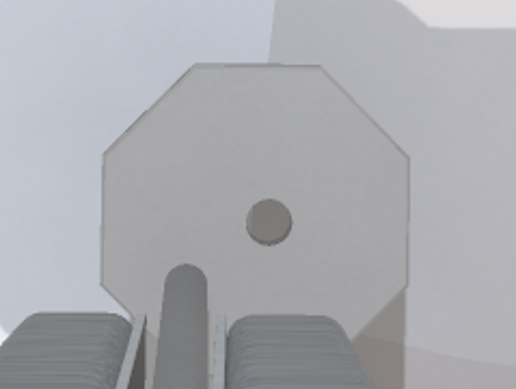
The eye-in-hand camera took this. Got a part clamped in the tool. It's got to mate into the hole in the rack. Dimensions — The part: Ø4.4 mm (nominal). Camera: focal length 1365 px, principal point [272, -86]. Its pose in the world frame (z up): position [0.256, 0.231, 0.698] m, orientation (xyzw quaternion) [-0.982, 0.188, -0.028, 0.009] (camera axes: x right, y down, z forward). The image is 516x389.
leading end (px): [186, 285]
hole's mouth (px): [269, 222]
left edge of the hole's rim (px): [245, 222]
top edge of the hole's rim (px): [269, 199]
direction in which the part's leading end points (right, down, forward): [-0.05, 0.03, 1.00]
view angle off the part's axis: 13.5°
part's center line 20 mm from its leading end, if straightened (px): [183, 340]
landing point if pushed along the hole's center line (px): [186, 275]
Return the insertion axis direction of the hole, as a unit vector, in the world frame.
[0.00, 0.00, -1.00]
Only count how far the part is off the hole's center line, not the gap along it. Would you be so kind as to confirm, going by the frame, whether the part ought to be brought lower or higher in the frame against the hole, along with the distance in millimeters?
Higher, 5.5 mm
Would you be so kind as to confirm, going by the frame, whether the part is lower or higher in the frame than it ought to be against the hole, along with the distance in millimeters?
Lower, 5.5 mm
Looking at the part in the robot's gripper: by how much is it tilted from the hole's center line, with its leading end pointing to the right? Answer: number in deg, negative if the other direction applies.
+0.1
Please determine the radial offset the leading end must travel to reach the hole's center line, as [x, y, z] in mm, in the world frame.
[10.2, 1.8, 0.0]
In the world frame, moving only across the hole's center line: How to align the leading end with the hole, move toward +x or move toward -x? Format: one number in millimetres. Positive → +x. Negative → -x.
+10.2
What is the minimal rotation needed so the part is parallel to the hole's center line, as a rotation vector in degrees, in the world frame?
[0, 0, 0]
